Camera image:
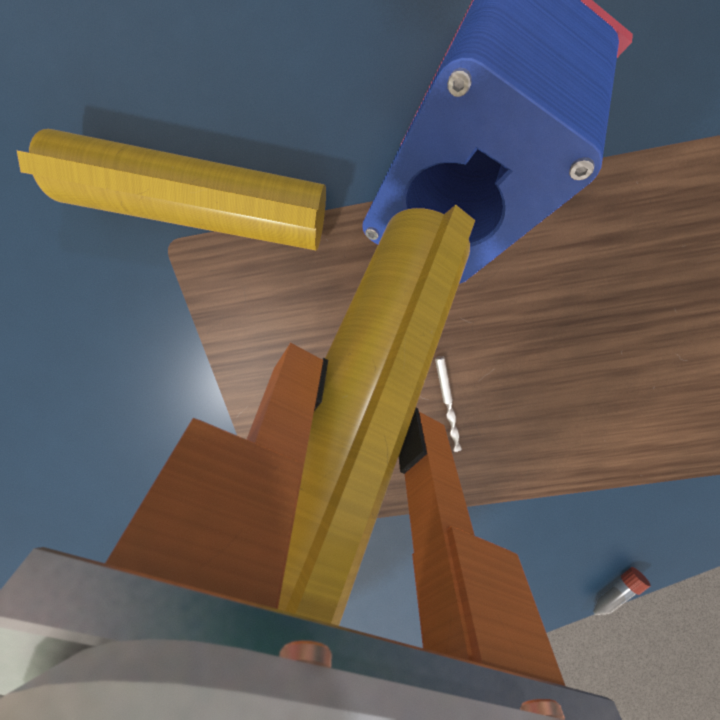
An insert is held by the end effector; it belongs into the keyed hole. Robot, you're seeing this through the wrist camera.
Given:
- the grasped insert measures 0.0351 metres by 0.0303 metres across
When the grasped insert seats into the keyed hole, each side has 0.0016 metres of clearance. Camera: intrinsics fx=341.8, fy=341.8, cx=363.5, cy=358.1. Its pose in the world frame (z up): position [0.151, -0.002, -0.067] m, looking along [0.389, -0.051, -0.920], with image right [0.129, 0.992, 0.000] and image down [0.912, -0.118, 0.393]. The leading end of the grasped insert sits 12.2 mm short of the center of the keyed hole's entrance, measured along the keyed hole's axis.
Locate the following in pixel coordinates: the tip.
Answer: (426, 243)
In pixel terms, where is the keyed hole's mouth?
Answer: (451, 210)
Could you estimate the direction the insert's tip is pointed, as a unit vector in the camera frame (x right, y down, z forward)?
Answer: [0.37, -0.87, 0.32]
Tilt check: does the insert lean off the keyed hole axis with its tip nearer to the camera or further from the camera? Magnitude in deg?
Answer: 3° nearer
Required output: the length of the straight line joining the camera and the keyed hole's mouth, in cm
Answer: 13.3 cm
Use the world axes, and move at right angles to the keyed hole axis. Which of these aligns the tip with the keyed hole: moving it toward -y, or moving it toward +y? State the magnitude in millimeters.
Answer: 4.5 mm +y
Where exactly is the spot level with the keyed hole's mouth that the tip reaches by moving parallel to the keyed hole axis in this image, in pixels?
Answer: (436, 218)
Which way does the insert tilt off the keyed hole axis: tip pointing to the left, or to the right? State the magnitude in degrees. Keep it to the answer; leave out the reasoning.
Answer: 1° right
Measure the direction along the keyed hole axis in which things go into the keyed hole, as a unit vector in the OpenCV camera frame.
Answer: [0.35, -0.86, 0.37]
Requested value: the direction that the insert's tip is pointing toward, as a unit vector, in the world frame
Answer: [-0.62, 0.45, -0.64]
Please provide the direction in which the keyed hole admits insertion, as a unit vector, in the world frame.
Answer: [-0.60, 0.43, -0.68]
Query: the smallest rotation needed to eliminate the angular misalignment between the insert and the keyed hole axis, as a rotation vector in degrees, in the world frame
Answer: [-2, -2, 0]
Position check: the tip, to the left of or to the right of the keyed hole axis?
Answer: left
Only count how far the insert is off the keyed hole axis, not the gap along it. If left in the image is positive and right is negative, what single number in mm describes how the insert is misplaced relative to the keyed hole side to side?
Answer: +4.1 mm
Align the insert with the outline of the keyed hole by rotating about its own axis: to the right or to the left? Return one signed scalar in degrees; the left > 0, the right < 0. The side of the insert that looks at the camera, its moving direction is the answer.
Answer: 8
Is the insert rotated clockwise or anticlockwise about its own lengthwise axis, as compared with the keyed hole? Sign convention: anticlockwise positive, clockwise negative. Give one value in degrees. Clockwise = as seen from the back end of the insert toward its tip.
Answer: -8
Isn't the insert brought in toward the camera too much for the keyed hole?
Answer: No
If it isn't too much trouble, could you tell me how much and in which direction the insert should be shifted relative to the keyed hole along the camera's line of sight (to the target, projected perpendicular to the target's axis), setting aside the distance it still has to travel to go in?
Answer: 5.5 mm toward the camera
